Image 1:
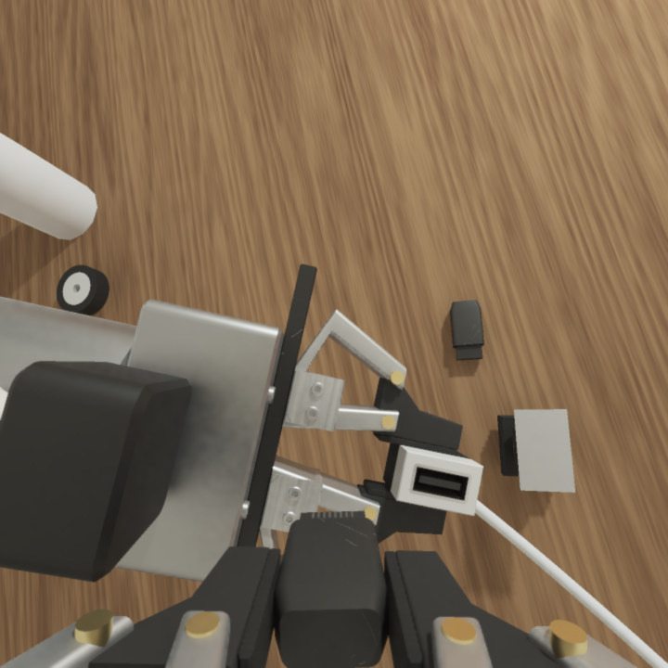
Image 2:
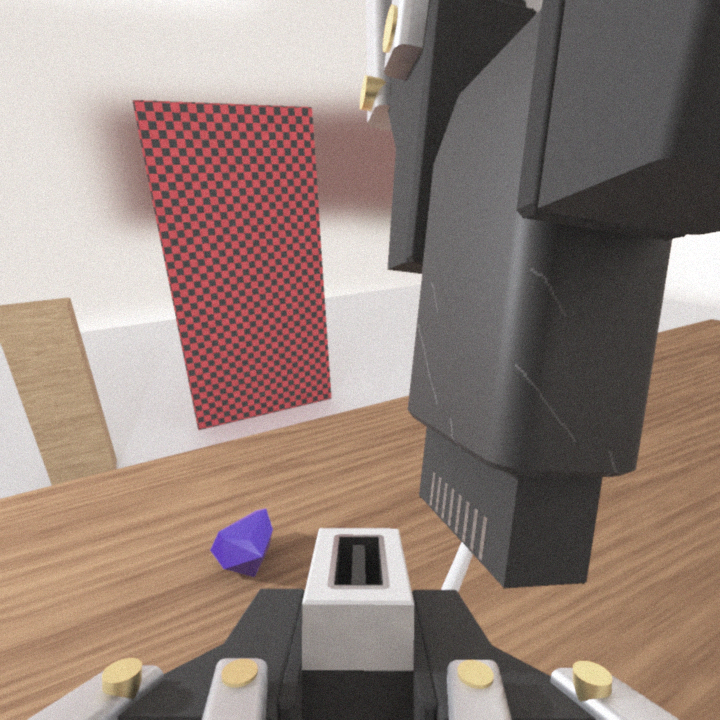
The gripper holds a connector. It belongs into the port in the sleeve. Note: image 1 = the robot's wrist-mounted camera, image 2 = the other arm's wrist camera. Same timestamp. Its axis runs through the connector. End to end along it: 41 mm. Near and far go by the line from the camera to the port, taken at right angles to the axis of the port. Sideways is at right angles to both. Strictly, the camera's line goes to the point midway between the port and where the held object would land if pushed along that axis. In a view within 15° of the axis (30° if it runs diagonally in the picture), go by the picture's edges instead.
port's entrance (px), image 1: (440,483)
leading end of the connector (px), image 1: (333,524)
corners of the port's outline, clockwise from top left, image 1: (416,466), (468,477), (464,500), (412,490)
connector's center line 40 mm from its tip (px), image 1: (330,635)
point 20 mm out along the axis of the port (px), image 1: (464,505)
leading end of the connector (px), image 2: (487,533)
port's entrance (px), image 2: (358,558)
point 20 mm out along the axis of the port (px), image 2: (359,442)
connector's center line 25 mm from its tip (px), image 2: (522,261)
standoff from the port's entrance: 1.90 cm
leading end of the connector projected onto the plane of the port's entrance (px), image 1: (329,501)
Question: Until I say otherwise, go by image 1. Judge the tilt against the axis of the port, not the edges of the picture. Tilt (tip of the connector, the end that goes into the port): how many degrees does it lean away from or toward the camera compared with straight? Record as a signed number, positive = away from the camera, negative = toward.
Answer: -2°
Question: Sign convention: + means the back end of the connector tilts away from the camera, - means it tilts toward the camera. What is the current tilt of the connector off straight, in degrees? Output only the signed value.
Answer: +2
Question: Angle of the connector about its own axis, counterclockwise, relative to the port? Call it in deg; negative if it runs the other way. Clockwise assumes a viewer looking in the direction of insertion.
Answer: 14
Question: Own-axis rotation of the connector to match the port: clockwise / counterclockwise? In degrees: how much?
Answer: clockwise, 14°
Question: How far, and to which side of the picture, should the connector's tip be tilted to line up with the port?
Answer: 5° to the left
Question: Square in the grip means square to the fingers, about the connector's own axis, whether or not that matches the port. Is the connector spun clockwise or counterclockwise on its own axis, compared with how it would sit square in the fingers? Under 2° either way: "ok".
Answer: counterclockwise
